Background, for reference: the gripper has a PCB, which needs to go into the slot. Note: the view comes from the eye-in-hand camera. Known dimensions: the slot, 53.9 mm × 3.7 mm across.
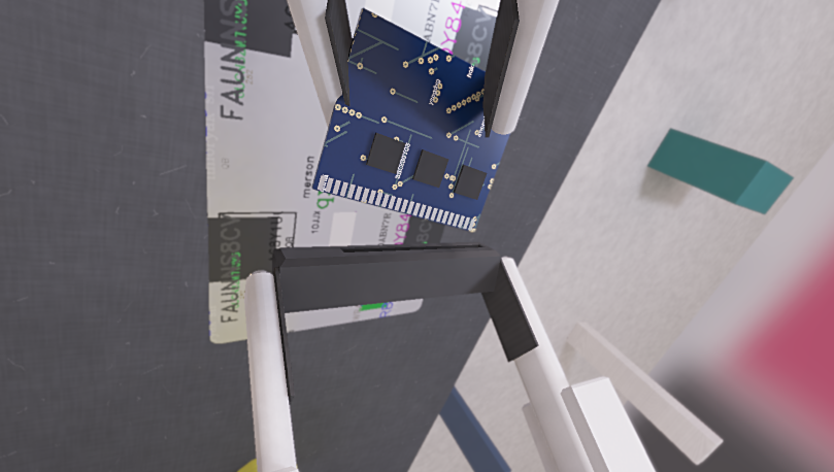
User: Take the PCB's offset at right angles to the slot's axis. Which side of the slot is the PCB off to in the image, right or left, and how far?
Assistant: Left, 6.8 mm
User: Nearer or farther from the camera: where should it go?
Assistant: farther
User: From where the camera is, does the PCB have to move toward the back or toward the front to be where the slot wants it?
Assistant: back
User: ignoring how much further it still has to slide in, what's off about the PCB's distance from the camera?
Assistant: it's too close
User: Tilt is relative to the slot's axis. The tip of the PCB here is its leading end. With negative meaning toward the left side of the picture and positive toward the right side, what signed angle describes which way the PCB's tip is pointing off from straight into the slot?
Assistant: -11.1°
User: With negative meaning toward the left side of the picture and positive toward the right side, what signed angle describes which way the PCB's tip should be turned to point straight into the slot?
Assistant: +11.1°
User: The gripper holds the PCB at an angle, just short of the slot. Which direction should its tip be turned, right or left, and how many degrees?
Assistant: Right, 11.1 degrees
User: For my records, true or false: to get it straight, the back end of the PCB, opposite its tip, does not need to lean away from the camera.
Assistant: True
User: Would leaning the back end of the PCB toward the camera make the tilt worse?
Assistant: No
